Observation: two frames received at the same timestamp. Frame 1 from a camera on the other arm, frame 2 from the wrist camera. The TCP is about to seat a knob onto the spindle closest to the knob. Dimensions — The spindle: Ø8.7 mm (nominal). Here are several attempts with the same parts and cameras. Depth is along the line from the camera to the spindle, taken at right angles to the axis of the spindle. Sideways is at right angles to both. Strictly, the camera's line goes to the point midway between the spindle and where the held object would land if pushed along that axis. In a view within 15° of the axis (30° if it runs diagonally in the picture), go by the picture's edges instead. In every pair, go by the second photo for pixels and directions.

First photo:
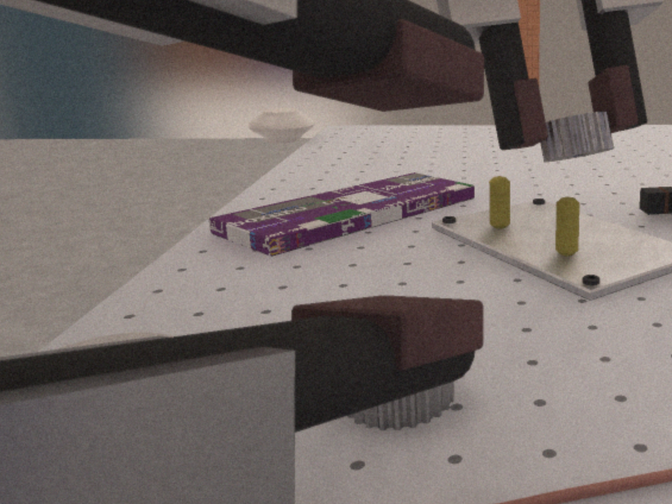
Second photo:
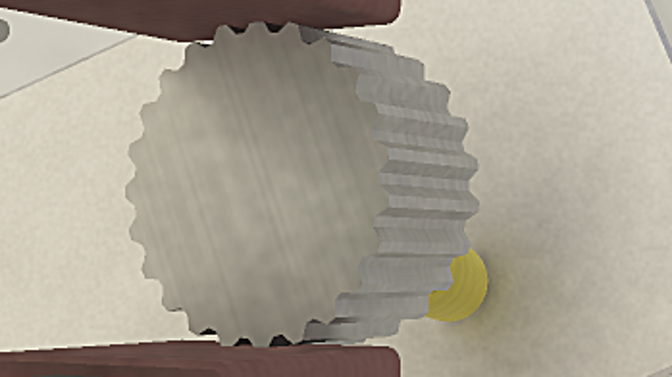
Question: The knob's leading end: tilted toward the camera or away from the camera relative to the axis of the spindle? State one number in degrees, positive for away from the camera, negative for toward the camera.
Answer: -13
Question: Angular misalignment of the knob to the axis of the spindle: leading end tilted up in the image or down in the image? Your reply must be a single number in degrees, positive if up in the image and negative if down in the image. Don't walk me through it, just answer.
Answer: 14

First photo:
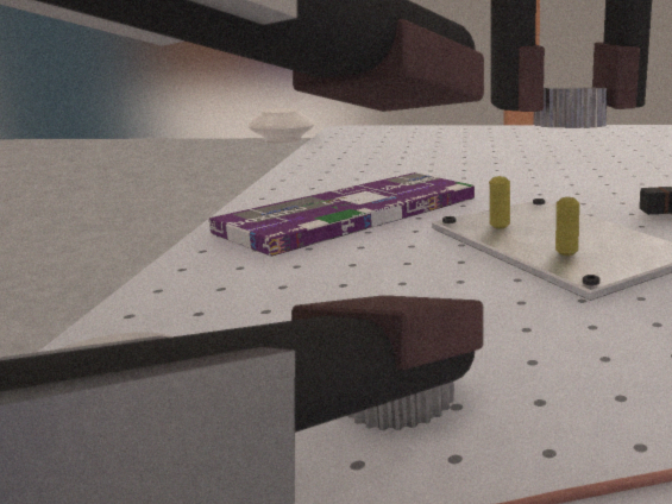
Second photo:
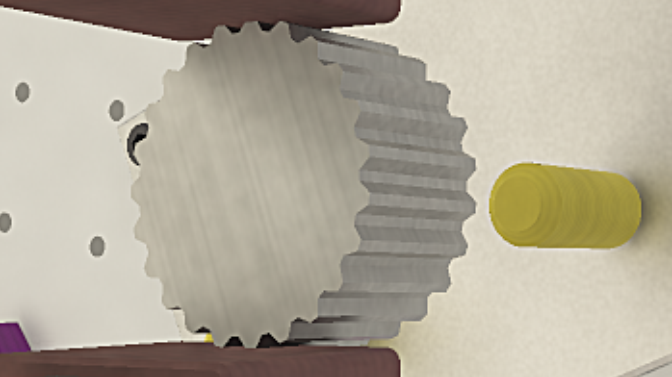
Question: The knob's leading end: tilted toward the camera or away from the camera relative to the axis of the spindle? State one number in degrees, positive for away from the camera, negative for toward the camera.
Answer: -4
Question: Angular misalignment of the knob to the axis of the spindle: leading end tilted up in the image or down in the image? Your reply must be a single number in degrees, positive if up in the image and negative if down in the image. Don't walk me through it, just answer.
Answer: -1

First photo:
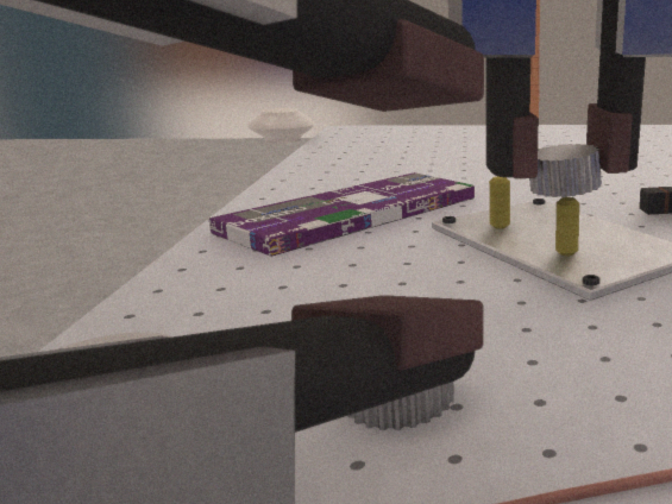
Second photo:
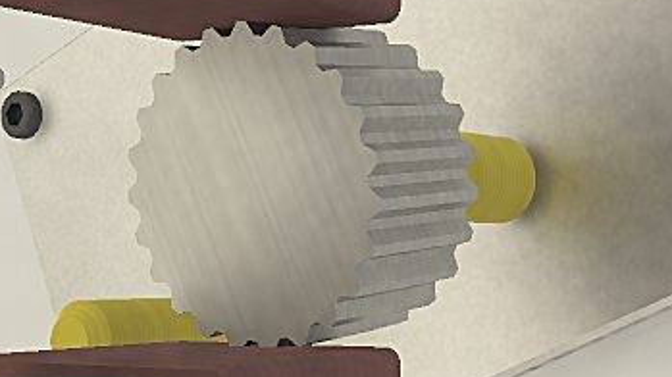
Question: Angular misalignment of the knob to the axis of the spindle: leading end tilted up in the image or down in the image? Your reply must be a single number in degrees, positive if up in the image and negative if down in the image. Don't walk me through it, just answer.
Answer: 6

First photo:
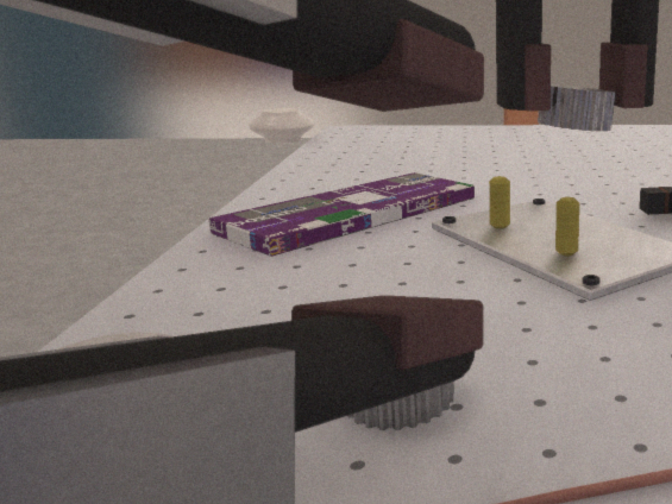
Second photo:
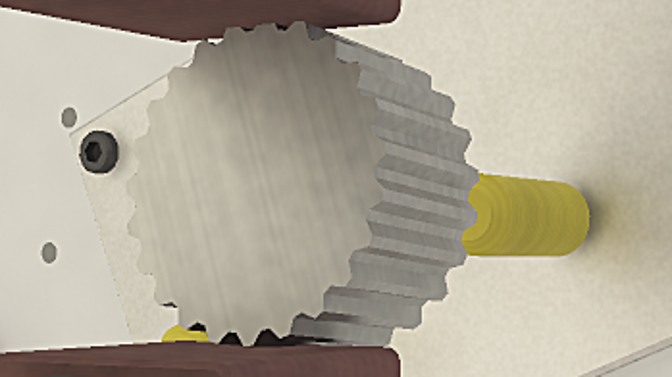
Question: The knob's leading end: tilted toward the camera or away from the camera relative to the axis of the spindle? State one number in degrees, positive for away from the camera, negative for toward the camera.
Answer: -2
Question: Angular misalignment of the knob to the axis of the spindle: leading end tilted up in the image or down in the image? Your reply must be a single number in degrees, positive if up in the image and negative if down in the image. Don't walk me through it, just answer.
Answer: -6

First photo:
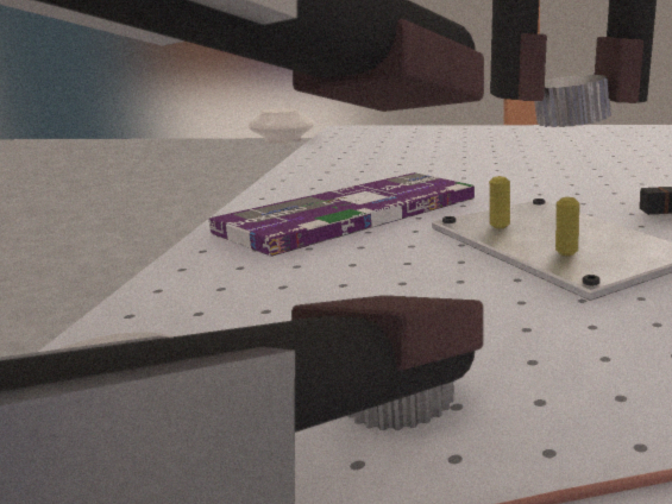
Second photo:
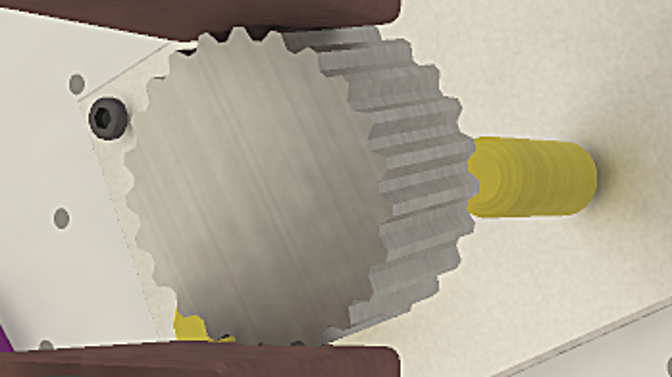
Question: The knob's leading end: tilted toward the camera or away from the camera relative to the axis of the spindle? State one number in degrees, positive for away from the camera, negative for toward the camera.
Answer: 0
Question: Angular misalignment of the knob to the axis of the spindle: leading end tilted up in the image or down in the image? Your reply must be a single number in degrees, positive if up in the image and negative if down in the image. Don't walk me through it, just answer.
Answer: 8
